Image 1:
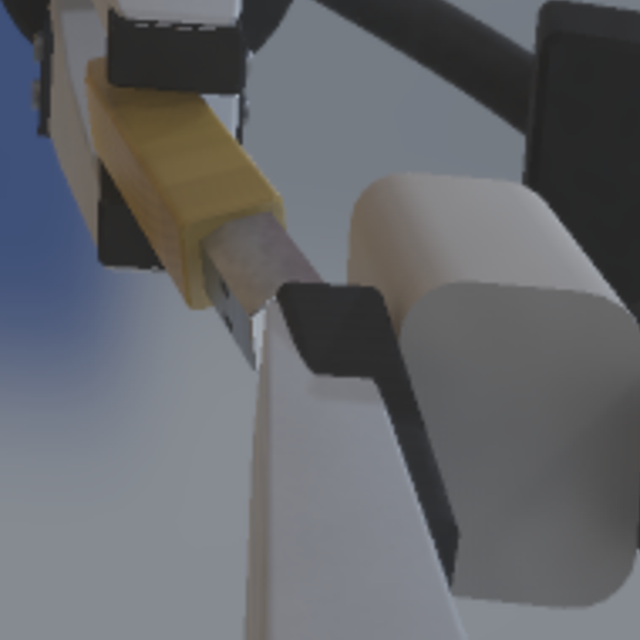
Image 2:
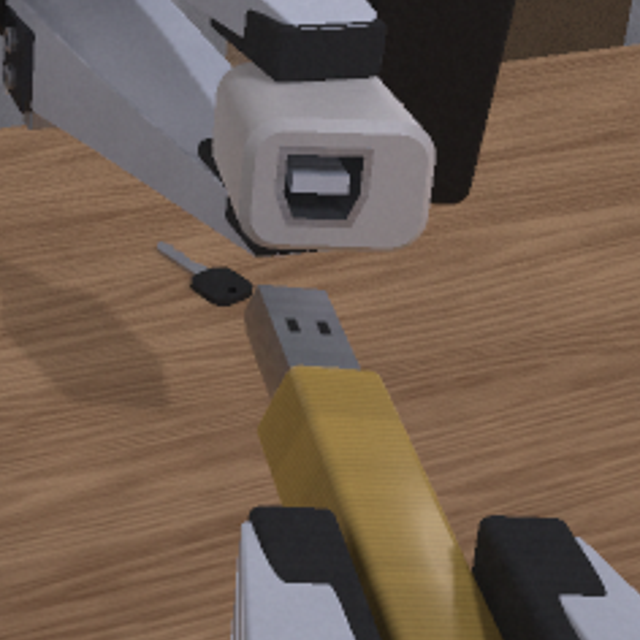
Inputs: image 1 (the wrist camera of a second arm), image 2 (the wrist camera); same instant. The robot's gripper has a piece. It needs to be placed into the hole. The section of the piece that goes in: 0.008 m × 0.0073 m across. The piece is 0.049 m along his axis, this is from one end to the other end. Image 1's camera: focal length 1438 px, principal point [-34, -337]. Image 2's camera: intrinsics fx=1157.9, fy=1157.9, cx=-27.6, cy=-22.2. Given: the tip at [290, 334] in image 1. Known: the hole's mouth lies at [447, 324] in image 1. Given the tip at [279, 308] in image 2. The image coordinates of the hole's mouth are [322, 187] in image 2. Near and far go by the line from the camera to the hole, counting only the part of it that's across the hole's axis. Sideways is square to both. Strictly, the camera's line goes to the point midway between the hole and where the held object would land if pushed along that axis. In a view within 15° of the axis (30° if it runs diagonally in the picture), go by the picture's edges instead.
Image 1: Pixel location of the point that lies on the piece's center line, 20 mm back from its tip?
[206, 210]
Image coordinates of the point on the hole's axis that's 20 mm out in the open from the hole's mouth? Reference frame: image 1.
[397, 223]
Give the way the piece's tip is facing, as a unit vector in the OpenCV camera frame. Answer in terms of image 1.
[0.21, 0.18, -0.96]
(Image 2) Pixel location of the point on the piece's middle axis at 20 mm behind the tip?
[344, 470]
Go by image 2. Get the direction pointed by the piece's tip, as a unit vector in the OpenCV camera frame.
[-0.09, -0.54, 0.84]
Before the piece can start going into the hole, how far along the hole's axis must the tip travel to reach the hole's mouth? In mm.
7.1 mm
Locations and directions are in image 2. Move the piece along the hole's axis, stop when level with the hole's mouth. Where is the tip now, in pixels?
[266, 276]
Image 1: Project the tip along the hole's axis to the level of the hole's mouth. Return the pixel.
[301, 376]
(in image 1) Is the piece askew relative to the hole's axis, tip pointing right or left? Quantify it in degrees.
13° right
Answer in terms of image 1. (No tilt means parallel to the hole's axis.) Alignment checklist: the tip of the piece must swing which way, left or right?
left
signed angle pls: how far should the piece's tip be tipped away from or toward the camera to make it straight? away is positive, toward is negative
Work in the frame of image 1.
-15°
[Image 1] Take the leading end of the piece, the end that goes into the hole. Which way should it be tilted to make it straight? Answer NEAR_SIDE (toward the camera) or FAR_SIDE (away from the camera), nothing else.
NEAR_SIDE
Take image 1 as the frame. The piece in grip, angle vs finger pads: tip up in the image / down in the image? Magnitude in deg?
8° down
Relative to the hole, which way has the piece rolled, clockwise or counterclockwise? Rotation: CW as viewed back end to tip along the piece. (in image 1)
Clockwise
